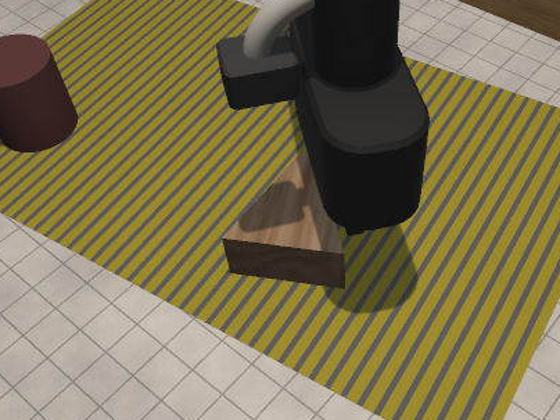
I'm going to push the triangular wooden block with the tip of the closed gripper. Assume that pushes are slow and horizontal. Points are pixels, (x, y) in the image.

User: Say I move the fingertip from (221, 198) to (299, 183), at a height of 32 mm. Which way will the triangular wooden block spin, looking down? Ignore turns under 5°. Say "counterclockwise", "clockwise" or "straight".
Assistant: clockwise
